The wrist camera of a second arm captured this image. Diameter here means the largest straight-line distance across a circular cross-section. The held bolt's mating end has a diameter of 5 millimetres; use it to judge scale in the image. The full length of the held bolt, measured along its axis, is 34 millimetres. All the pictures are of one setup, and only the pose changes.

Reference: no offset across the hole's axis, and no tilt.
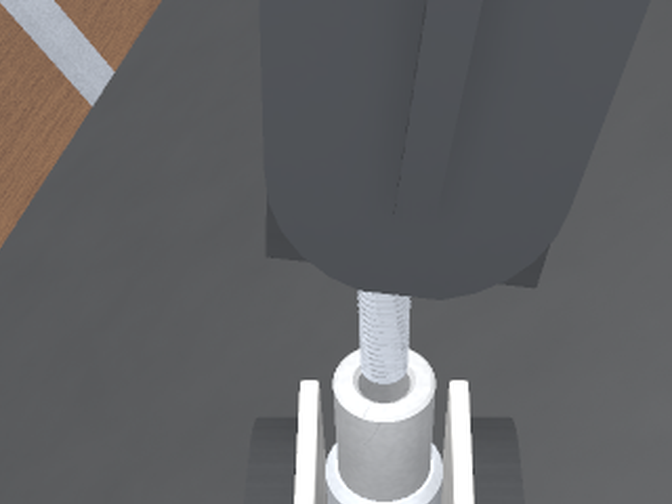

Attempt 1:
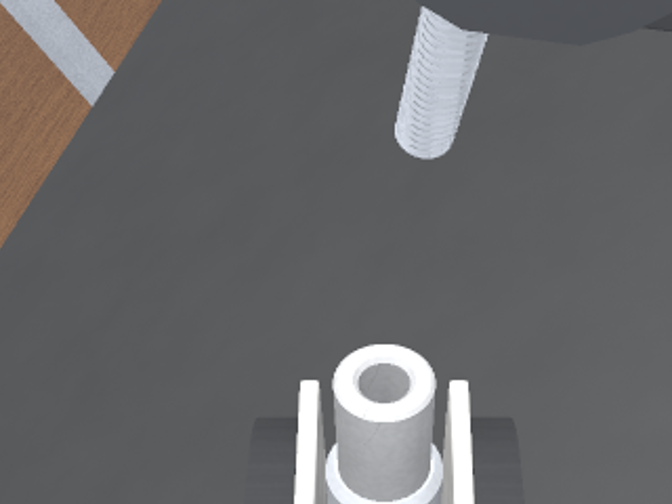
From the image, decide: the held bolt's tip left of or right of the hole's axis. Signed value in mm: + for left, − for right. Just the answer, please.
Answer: -3.2
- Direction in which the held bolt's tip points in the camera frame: [-0.13, 0.28, 0.95]

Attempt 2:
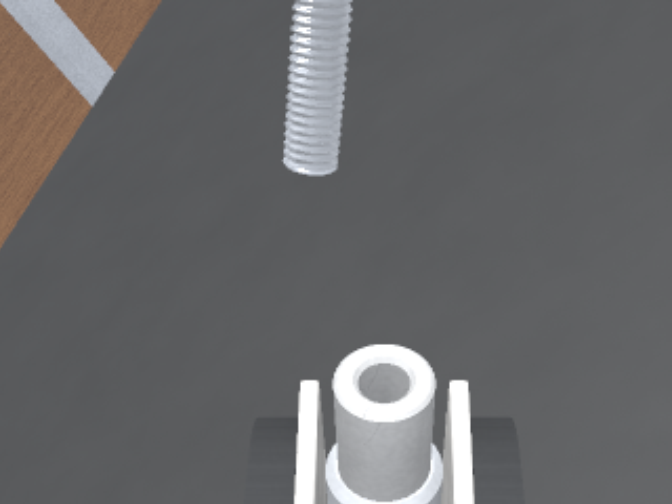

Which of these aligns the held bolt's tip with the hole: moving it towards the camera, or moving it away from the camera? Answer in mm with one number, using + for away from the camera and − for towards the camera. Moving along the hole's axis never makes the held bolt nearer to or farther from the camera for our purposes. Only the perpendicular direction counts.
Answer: -5.7

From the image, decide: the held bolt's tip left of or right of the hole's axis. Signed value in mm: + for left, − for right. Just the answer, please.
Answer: +6.4
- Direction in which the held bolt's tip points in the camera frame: [-0.12, 0.78, 0.62]

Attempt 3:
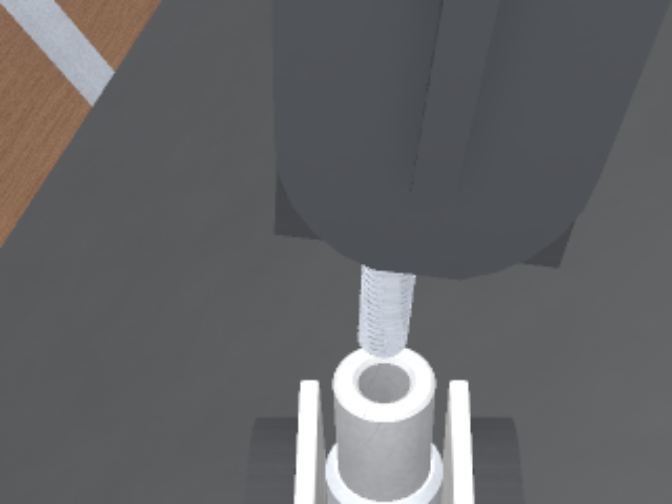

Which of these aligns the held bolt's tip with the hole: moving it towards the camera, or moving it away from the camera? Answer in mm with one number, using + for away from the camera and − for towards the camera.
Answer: -0.1

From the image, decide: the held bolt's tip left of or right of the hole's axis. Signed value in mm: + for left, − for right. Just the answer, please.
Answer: +0.2
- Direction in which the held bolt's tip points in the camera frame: [-0.06, 0.50, 0.86]

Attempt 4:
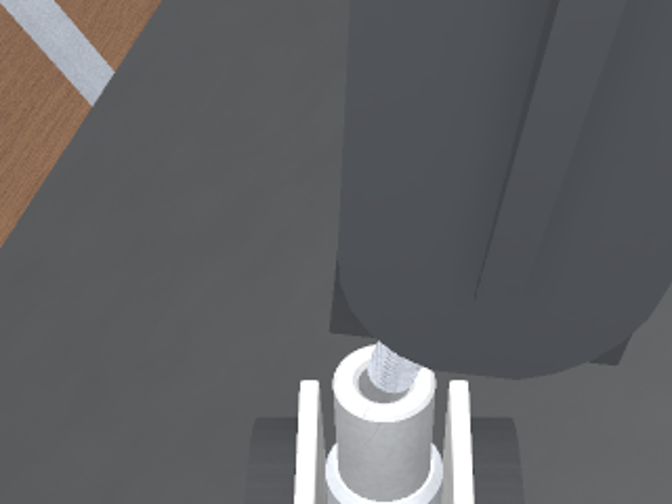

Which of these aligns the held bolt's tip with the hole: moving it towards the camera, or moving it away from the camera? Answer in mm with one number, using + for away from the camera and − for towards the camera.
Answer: +2.7

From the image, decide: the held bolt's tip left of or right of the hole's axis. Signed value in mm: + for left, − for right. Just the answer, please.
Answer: -0.7
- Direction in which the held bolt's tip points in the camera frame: [-0.21, 0.33, 0.92]
